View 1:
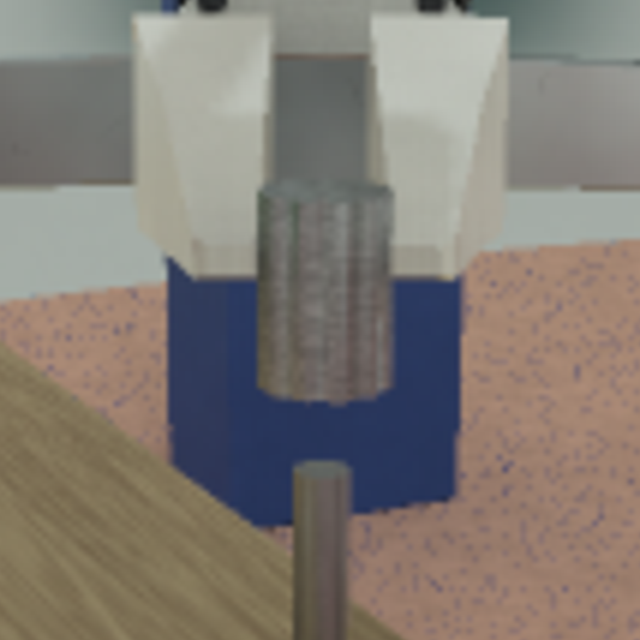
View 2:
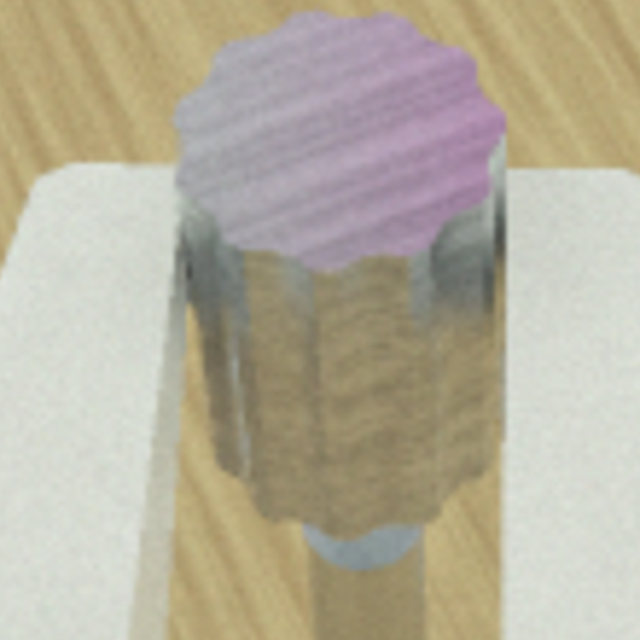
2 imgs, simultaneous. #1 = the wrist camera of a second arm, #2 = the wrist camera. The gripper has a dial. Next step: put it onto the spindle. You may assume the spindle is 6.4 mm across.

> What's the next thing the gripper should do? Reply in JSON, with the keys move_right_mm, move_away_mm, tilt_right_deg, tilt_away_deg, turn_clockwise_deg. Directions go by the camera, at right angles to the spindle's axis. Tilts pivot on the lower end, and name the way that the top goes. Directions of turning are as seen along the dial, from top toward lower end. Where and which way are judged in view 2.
{"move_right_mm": 0.1, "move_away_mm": 0.0, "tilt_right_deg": 0, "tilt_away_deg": 0, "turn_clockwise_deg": 0}
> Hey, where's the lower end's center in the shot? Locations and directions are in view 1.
(323, 384)
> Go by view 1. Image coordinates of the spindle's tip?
(322, 468)
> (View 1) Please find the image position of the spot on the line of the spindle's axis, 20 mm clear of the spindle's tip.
(323, 297)
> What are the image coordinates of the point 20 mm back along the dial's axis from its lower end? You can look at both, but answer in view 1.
(325, 208)
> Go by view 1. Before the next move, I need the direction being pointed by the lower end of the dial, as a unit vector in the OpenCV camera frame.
[-0.01, 0.88, 0.47]
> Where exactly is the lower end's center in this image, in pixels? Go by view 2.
(355, 412)
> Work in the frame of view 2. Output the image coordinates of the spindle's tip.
(363, 516)
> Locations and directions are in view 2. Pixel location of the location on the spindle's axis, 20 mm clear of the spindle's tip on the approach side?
(350, 294)
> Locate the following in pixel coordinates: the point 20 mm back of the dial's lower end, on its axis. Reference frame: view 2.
(340, 164)
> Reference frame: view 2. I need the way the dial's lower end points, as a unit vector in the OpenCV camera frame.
[-0.01, 0.63, 0.77]
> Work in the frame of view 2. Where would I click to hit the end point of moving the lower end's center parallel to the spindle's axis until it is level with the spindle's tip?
(361, 517)
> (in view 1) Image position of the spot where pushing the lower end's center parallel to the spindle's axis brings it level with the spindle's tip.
(322, 468)
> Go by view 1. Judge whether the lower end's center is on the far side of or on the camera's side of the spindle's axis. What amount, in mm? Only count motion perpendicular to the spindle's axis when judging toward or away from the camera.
0 mm
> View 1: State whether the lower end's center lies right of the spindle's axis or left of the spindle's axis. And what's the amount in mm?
0 mm
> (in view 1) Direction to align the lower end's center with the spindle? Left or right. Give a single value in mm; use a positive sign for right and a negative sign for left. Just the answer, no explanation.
0
